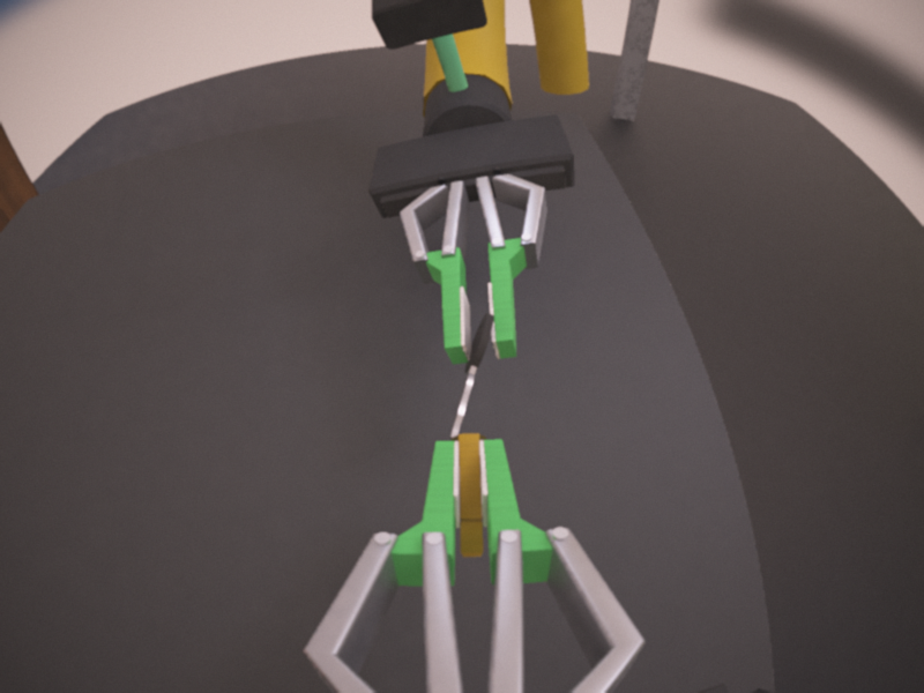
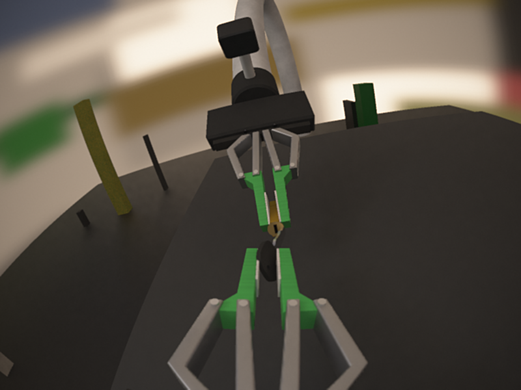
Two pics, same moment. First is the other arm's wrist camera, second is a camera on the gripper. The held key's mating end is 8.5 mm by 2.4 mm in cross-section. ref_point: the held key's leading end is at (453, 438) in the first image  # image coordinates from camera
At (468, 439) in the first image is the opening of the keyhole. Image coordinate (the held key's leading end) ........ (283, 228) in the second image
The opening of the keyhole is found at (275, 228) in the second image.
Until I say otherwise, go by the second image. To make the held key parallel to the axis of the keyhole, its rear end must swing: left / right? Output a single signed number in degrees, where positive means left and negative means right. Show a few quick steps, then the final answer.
Tip at (283, 228)
50 mm back along its center line: (267, 264)
If it were straight, that would be at (287, 263)
The difference has a component of 19.7 px left
At about 1.46 px/mm, that's 19.7 / 1.46 = 13.5 mm
Its rear end leans asin(13.5 / 50) = 16° that way, so its tip points right
Final answer: -16
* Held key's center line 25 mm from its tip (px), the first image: (468, 384)
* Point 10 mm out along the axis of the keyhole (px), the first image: (468, 416)
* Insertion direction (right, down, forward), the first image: [0.02, 0.87, -0.50]
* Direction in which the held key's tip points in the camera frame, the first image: [-0.25, 0.84, -0.48]
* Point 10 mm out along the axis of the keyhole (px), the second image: (276, 234)
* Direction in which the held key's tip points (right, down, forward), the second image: [0.29, -0.40, 0.87]
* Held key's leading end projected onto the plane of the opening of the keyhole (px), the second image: (283, 227)
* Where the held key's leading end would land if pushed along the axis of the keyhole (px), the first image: (453, 439)
